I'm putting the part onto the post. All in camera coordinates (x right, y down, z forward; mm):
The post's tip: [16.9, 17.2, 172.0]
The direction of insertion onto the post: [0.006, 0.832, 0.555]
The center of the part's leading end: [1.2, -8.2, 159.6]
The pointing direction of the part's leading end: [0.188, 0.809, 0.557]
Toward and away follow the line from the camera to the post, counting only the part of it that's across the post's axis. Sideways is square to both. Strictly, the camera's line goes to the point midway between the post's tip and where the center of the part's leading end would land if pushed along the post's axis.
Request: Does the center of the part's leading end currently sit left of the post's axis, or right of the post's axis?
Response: Left
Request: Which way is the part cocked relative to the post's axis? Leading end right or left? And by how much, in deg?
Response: 10.4 degrees right
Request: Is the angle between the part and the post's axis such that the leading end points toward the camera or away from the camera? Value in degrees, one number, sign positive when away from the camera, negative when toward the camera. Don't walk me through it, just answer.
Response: 1.5
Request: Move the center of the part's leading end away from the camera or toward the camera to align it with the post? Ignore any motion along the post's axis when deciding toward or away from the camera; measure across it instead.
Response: Toward
